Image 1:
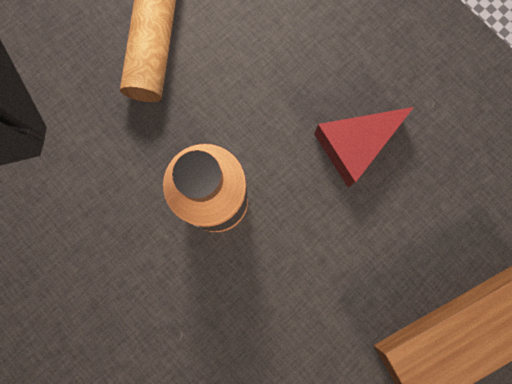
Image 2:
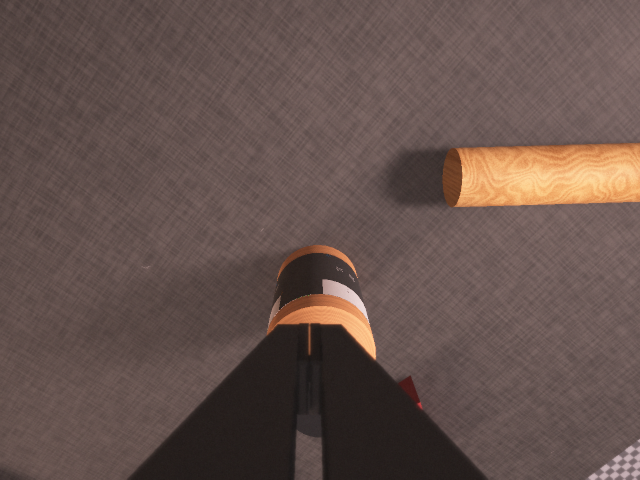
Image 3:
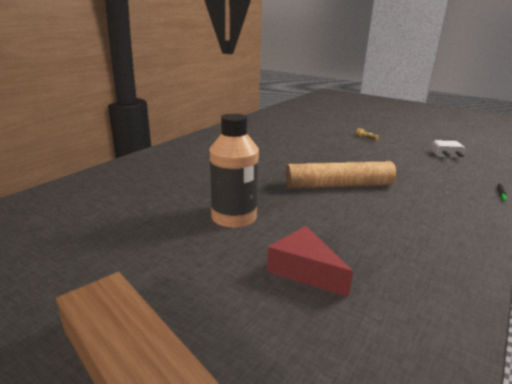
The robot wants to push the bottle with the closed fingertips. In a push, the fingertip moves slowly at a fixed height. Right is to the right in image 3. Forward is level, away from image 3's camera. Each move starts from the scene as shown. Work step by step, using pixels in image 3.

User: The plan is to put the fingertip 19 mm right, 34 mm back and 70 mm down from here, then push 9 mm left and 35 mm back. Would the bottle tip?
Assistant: Center of mass: [234, 176]
Path: [242, 122] to [233, 131]
The push is 106 mm up, and the edge of the base is 27 mm past the center of mass.
Tipping takes table friction over about 0.3, and most tables have more.
Answer: Yes.

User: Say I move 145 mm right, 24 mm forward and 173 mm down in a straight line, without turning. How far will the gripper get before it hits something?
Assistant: Path of the gripper's tip: [227, 53] to [332, 184]
Height above the table: 177 mm to 3 mm
After 187 mm, a finger hits the rod at [316, 164].
Answer: About 187 mm
